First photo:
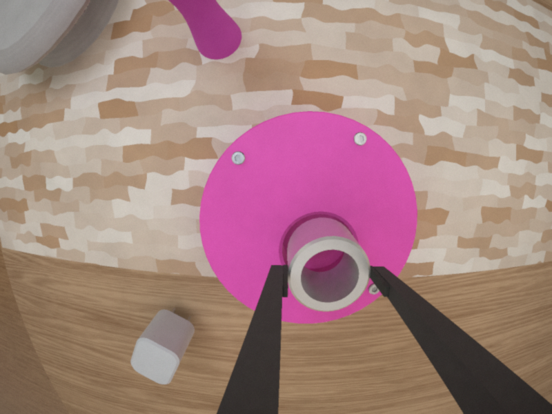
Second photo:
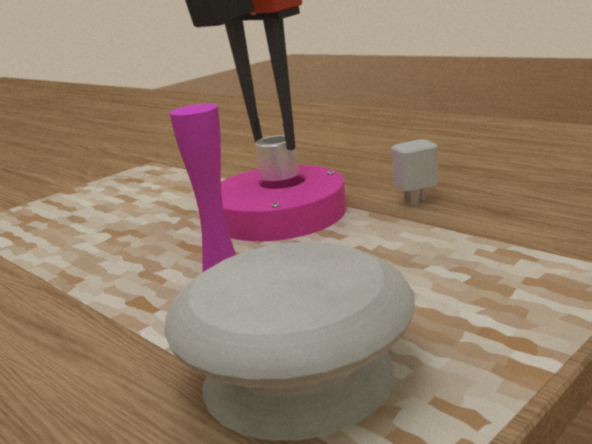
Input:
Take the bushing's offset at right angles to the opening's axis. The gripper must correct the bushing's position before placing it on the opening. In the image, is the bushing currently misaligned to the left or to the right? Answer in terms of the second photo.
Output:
To the left

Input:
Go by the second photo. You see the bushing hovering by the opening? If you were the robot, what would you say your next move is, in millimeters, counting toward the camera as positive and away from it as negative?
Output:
-1.8 mm

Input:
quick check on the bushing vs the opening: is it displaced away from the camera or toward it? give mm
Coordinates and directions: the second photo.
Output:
toward the camera, 1.8 mm

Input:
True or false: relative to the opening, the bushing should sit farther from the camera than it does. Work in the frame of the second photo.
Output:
True
